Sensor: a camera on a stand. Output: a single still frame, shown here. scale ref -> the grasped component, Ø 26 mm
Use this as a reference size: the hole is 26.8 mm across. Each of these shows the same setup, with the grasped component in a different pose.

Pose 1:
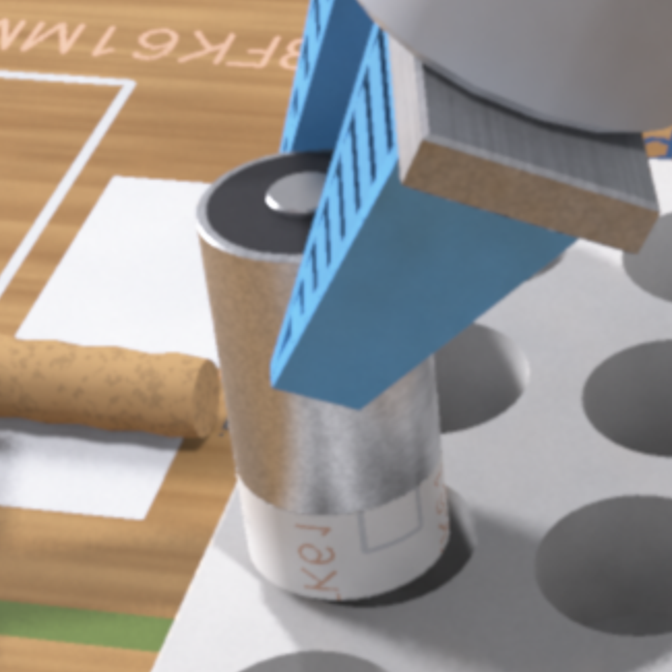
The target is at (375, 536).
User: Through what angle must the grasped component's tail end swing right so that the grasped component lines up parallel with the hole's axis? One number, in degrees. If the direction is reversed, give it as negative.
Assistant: -0.1
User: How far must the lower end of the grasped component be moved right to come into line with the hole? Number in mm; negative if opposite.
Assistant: 3.3
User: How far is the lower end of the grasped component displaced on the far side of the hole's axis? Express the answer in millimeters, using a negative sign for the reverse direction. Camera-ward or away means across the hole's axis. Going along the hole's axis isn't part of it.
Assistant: -0.3
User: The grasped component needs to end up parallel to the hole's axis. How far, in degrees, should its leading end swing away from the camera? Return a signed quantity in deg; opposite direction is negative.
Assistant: 3.2
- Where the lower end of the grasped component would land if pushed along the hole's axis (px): (350, 541)

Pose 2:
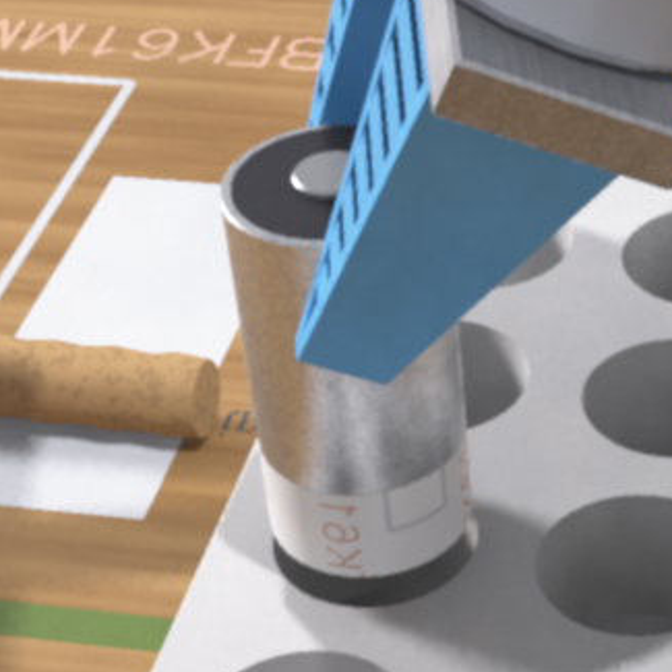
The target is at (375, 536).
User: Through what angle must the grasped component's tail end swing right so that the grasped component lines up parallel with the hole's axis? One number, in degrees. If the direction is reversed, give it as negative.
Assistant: 0.0
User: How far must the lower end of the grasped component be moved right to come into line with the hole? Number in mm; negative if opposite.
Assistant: 0.0
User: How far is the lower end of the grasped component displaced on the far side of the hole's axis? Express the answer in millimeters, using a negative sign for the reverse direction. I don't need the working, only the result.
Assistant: 0.0
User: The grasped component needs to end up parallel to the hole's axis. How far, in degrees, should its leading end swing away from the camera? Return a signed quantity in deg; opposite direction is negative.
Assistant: 0.0
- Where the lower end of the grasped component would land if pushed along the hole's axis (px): (375, 536)

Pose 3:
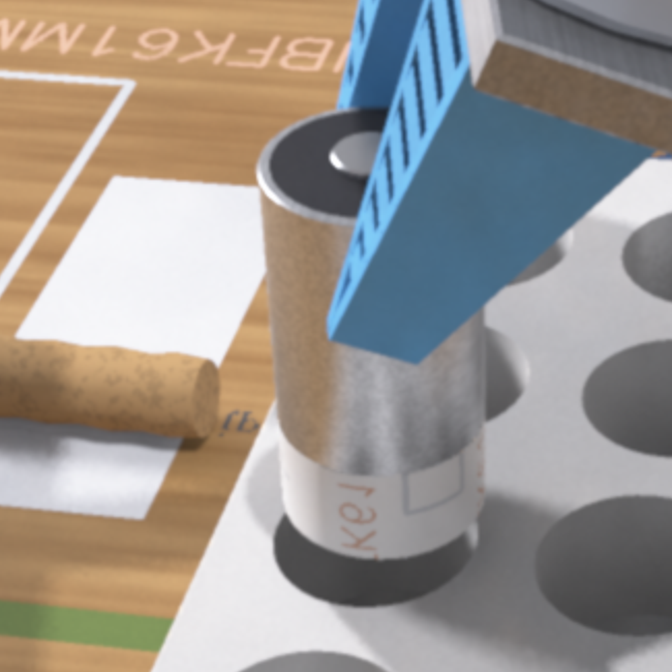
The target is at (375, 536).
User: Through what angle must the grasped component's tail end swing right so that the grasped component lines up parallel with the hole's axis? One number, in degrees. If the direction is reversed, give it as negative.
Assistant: -3.2
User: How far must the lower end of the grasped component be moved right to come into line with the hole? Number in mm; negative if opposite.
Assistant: -1.9
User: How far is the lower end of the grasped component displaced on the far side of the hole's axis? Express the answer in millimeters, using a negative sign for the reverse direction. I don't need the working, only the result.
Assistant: 2.0
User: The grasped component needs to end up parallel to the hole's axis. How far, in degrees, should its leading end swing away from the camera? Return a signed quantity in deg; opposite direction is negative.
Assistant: 0.2
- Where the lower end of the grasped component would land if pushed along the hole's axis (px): (388, 525)

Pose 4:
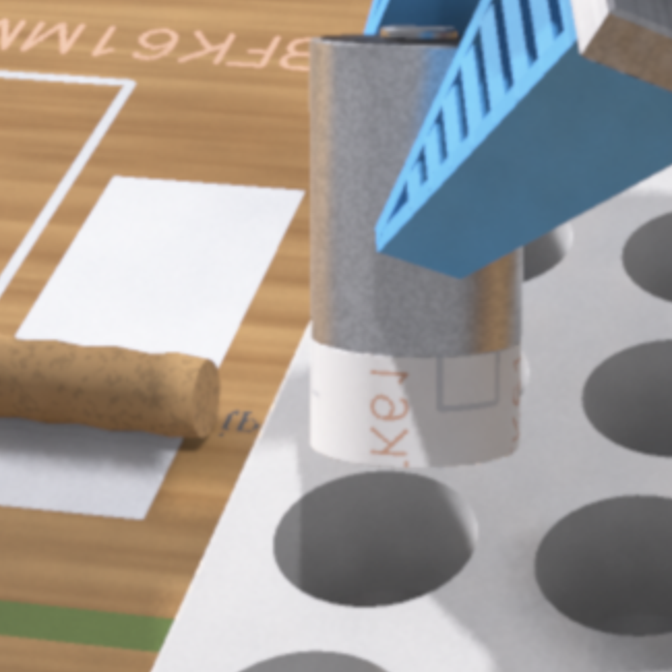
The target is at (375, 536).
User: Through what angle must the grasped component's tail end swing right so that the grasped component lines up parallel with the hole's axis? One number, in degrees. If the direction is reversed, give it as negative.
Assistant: -6.3
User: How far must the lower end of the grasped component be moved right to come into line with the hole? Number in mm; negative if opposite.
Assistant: -6.4
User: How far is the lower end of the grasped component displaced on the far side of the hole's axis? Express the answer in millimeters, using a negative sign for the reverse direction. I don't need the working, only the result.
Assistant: -1.8
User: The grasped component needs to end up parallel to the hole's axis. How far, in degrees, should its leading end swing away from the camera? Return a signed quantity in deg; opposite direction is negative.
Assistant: 26.0
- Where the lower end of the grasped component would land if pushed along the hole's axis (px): (425, 540)

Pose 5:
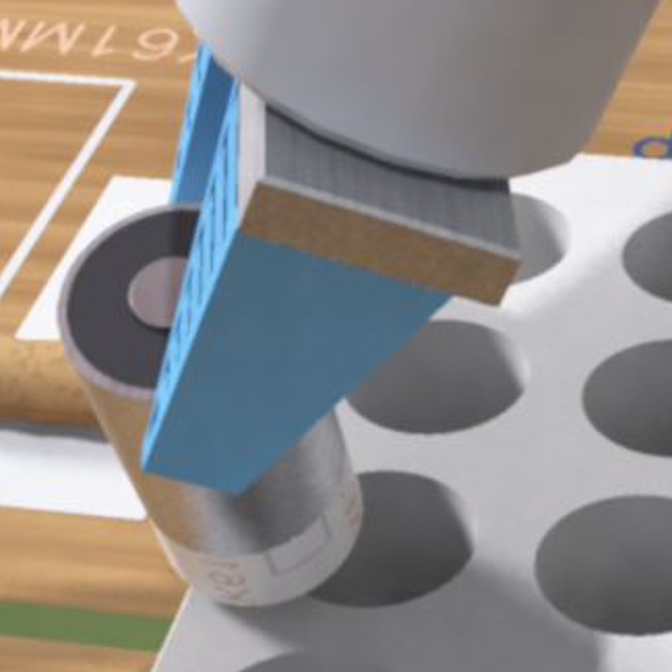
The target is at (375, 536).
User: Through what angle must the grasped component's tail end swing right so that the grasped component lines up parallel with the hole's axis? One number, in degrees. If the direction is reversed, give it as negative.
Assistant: 5.9
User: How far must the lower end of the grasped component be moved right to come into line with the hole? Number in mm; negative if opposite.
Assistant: 14.0
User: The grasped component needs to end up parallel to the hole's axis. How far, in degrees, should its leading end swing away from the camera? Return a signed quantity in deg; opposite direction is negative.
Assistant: -19.4
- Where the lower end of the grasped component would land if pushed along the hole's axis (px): (267, 548)

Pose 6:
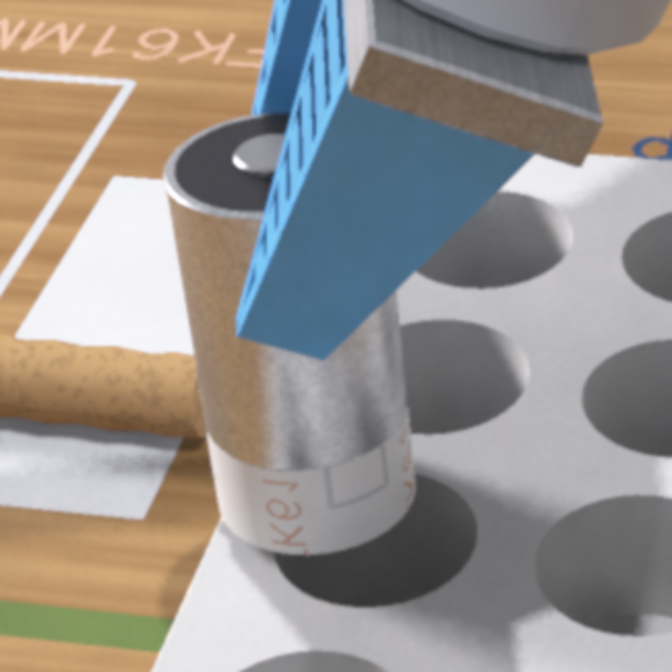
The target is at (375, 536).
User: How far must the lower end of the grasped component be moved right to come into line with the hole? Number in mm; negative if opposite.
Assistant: 6.7
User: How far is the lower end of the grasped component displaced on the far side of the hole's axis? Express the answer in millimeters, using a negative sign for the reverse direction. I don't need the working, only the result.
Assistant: 8.4
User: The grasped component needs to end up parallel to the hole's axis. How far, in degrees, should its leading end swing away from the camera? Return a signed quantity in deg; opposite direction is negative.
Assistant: 3.3
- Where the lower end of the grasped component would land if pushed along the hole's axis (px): (318, 502)

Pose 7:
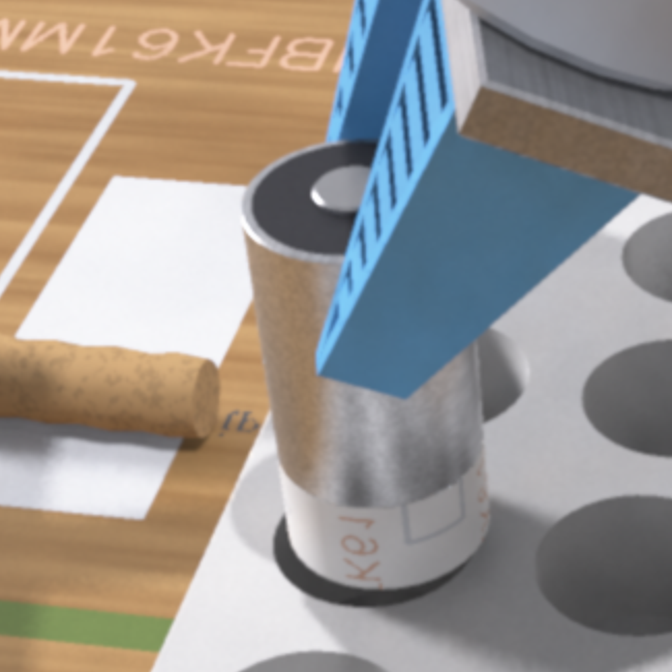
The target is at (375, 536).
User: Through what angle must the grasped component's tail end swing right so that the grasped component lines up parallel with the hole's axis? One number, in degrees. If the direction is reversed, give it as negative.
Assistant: 0.0
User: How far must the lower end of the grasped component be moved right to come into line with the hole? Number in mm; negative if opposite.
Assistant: -2.1
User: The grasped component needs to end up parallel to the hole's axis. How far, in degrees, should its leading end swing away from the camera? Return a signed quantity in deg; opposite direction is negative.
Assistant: 0.0
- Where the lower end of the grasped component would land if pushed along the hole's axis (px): (391, 536)

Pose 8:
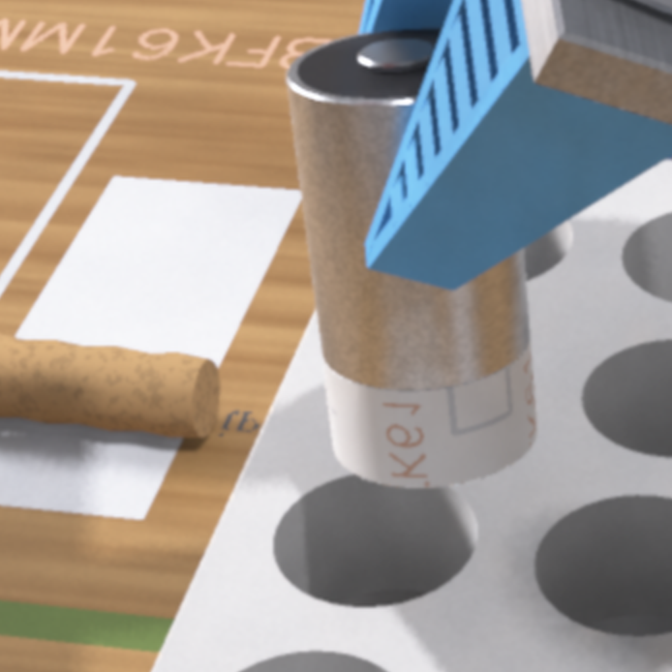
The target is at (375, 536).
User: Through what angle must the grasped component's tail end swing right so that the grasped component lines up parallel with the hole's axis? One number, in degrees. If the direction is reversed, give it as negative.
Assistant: 0.3
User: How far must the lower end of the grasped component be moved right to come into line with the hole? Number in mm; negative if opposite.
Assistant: -9.1
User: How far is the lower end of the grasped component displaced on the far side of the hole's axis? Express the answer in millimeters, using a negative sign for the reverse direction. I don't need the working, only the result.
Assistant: 2.3
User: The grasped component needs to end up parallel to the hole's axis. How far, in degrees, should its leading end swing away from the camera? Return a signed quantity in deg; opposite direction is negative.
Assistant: 10.5
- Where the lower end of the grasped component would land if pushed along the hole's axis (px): (443, 518)
